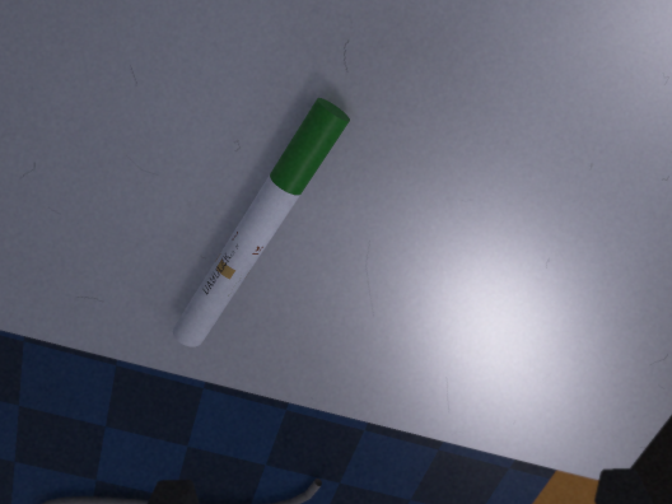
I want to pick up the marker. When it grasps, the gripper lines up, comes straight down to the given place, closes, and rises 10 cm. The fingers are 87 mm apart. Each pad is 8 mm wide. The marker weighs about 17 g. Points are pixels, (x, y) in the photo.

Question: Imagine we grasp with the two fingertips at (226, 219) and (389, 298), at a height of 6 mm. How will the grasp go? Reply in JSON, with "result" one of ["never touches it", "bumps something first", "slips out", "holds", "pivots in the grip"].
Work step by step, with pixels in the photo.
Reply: Way in: clear.
The fingers overlap it by 10 mm from their tips.
Width at the pads: 15 mm
Once gripped, the pads press on it head-on.
Weight: about 17 g
Center of mass: (254, 233), 1 mm horizontally from the middle of where it's gripped
The pads can hold that.
Answer: {"result": "holds"}
